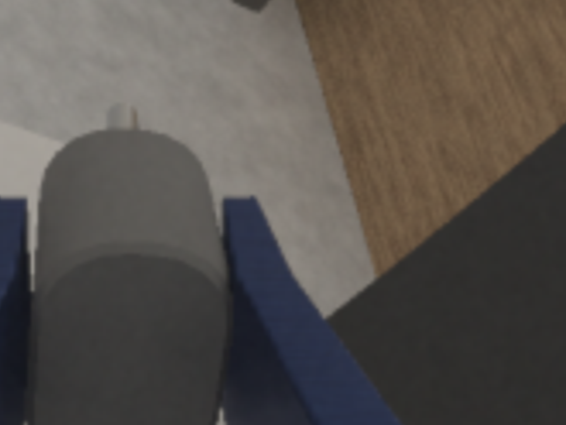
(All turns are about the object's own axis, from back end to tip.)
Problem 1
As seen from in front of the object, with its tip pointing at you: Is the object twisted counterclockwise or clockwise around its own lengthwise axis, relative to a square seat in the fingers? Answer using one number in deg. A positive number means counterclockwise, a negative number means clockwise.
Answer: 5

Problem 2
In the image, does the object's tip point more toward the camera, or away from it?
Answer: Away

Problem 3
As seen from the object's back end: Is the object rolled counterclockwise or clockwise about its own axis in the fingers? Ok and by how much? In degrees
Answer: Clockwise, 5 degrees

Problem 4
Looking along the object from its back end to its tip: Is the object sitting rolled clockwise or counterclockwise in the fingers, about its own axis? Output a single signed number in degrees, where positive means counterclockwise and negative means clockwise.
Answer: -5

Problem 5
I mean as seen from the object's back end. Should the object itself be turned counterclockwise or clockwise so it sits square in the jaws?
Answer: Counterclockwise
